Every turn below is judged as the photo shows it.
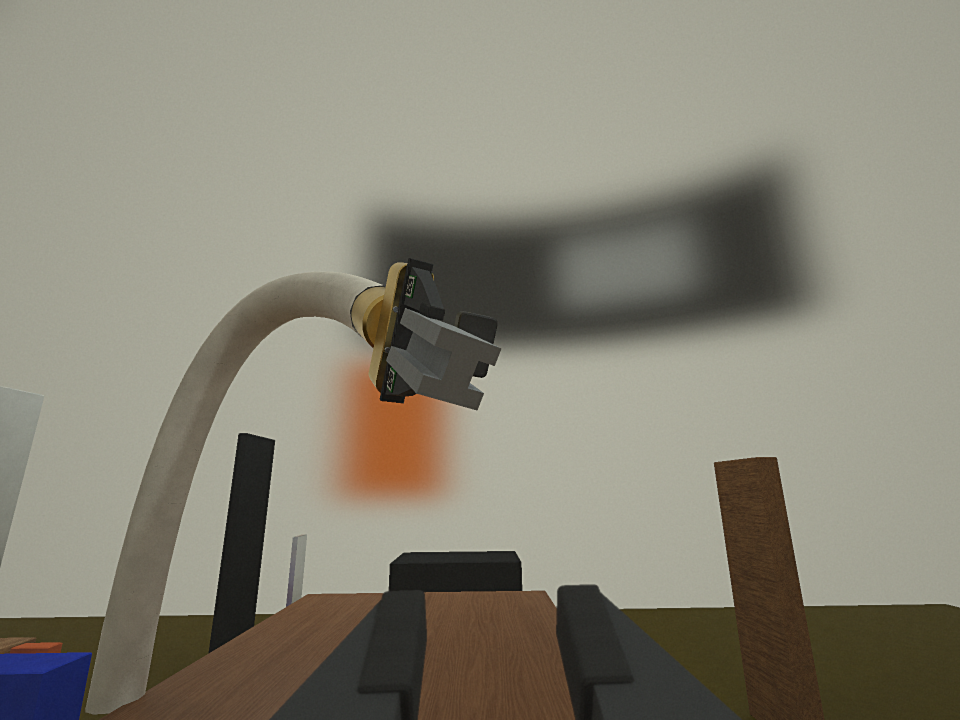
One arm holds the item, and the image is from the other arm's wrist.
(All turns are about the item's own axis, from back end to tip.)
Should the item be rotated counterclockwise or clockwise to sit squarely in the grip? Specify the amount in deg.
9° counterclockwise
